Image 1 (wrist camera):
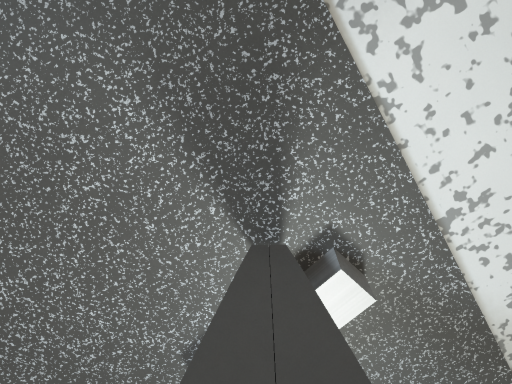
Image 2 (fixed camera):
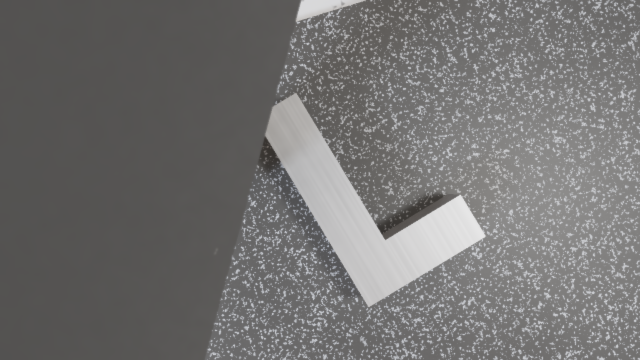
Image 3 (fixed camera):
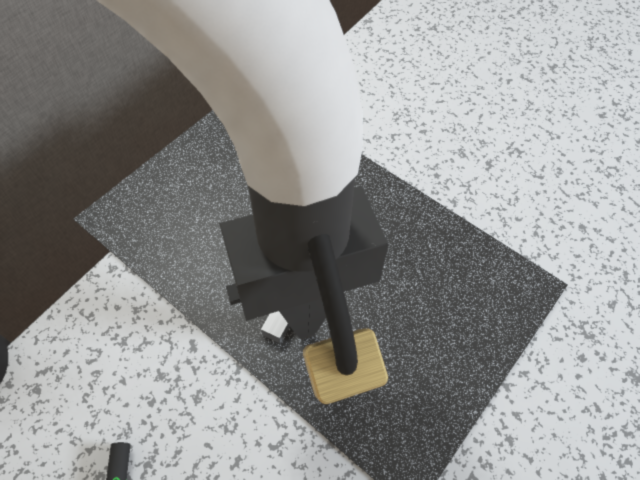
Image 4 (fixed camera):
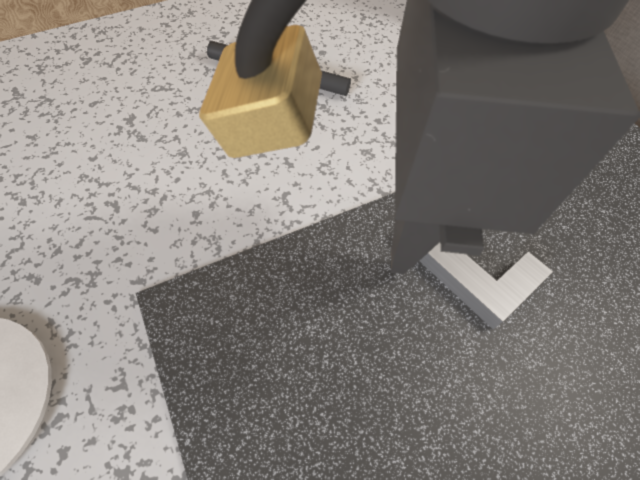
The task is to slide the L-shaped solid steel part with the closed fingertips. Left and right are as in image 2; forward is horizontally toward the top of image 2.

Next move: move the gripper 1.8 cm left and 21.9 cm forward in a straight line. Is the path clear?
No
